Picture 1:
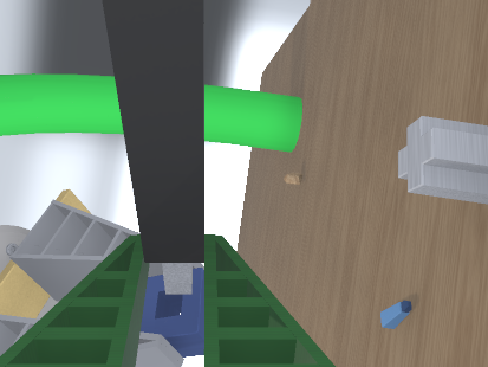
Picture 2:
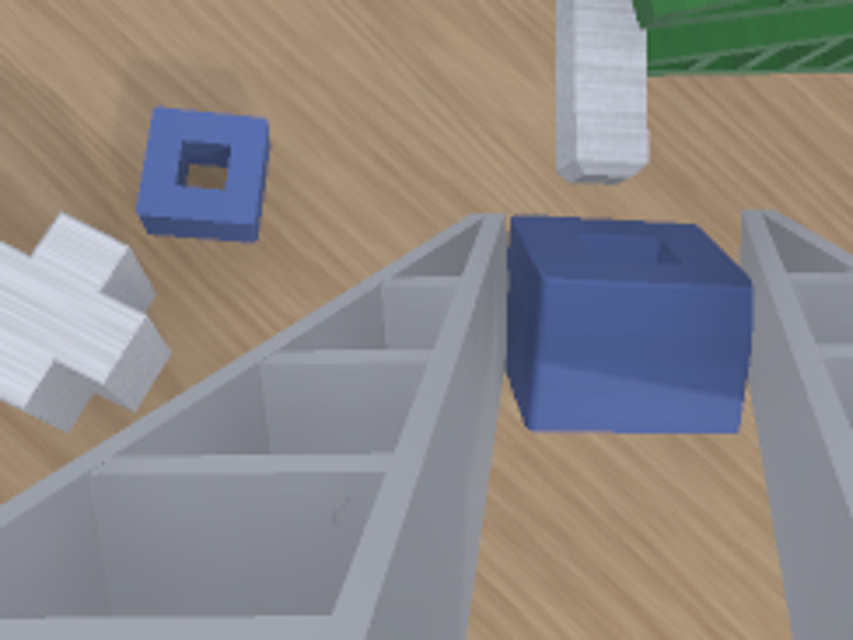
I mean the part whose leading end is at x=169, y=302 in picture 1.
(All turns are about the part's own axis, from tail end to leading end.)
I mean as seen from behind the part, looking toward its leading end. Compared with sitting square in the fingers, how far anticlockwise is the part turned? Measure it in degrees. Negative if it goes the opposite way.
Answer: -14

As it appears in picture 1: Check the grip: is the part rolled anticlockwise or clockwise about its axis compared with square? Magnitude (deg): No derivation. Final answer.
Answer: anticlockwise, 14 deg
